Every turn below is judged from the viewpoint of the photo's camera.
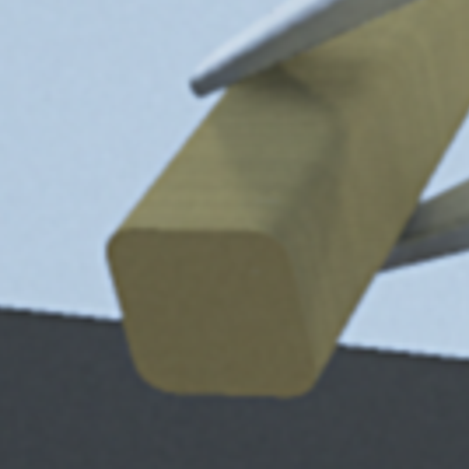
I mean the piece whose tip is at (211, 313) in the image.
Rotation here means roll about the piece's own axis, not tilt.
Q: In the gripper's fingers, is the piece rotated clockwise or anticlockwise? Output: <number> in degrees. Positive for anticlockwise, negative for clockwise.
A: -27
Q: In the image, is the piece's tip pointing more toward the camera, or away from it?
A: Toward
